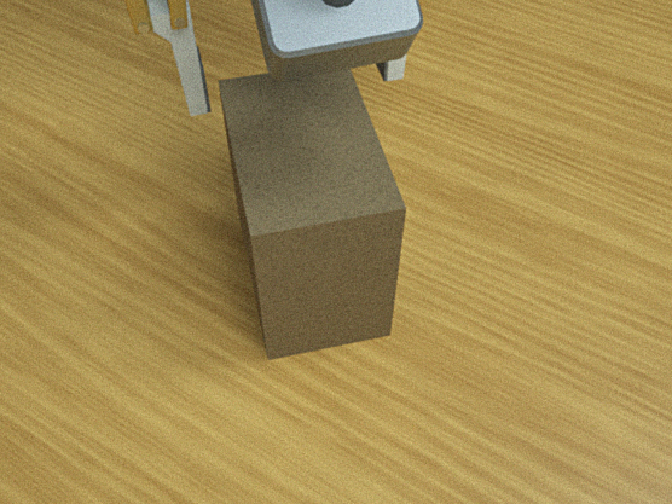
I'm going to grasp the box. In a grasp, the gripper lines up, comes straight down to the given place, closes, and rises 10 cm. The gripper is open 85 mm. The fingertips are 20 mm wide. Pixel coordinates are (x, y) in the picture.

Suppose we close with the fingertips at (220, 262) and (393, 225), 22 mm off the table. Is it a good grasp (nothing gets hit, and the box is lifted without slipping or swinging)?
Yes.
